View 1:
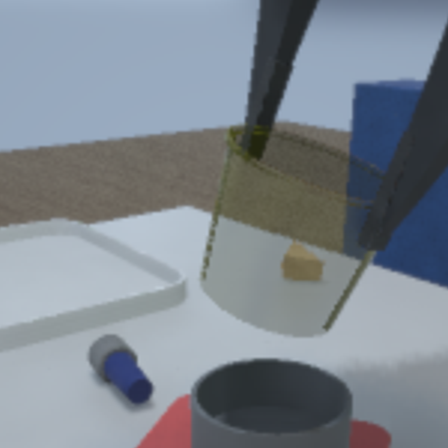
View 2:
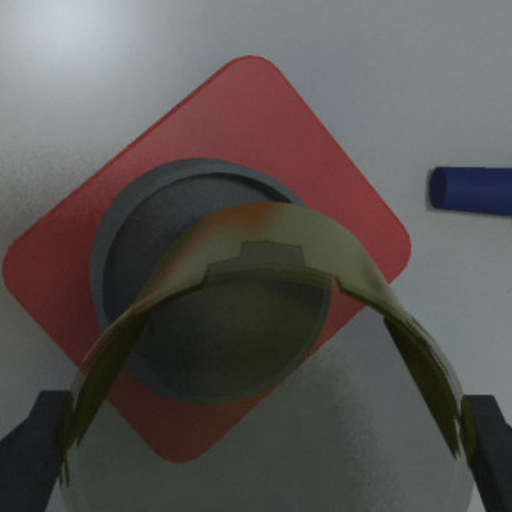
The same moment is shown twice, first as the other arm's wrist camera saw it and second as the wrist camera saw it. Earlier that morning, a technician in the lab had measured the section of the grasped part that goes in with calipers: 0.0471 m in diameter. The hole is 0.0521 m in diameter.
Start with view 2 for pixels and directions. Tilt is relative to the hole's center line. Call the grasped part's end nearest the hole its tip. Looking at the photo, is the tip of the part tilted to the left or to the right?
To the right.

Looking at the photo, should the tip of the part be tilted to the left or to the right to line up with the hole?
To the left.

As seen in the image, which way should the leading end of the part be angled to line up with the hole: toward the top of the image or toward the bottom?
bottom

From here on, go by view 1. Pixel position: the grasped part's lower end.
(266, 298)

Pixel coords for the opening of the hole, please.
(271, 393)

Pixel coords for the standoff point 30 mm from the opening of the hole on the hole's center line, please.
(274, 313)

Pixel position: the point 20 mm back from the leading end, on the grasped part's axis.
(287, 245)

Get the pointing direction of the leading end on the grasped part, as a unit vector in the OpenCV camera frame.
[-0.32, 0.86, 0.41]

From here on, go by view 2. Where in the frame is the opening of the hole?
(216, 284)

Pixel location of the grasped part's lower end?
(267, 316)

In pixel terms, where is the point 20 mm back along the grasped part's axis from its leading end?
(266, 366)

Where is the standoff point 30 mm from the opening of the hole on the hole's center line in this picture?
(242, 313)

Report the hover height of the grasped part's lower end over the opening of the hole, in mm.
34.1

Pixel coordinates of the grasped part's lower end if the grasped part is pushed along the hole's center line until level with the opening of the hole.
(234, 282)

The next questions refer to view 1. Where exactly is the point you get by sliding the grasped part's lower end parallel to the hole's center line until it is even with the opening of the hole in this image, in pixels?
(263, 389)

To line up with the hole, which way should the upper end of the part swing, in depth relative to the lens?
Away from the lens

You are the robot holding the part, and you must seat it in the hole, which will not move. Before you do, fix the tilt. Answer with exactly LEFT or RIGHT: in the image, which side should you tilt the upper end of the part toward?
LEFT

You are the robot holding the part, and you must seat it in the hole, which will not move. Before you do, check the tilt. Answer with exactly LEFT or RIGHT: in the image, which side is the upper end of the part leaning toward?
RIGHT
